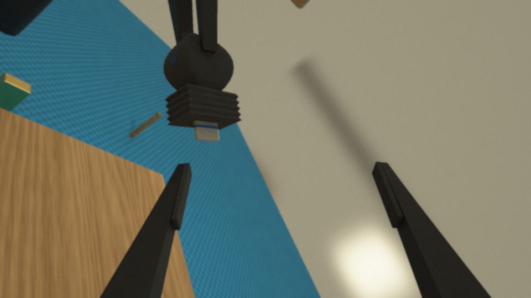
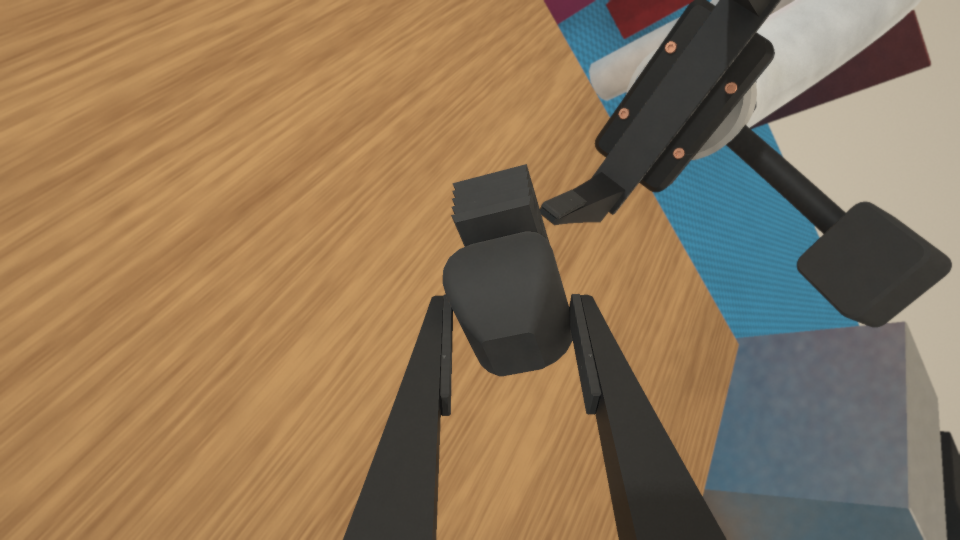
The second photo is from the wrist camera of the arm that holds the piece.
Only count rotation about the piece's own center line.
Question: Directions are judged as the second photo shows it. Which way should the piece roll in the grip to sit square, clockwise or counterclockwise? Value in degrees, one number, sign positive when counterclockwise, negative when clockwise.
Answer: -17
